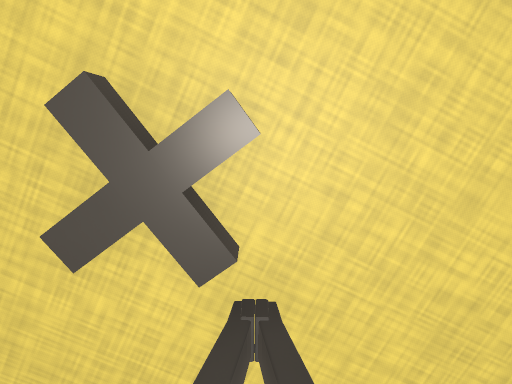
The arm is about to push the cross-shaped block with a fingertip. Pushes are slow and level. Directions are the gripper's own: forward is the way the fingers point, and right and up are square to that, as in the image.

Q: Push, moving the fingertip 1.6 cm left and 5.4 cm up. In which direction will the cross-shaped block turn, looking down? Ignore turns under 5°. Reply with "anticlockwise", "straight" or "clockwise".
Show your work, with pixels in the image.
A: The push goes from (254, 319) to (223, 223).
In the image, it goes mostly up.
The center of mass is at (152, 183).
The push's line passes right of the center of mass.
Pushing up, right of the center of mass, turns it counterclockwise.
Answer: anticlockwise
